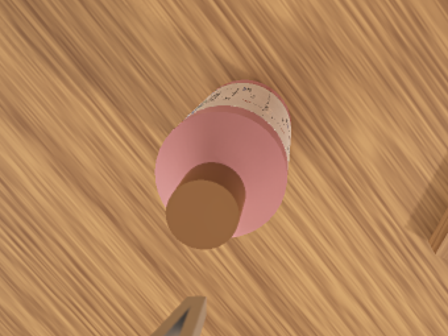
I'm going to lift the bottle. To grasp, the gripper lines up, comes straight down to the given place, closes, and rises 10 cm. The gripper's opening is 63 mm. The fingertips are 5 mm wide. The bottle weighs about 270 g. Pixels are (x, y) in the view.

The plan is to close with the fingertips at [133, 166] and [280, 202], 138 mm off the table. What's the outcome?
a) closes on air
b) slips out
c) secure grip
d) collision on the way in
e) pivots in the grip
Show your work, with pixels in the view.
Way in: clear.
The fingers overlap it by 23 mm from their tips.
Width at the pads: 27 mm
Once gripped, the pads press on it about 5° from head-on.
Weight: about 270 g
Center of mass: [233, 151], 4 mm horizontally from the middle of where it's gripped
The pads can hold that.
Answer: c
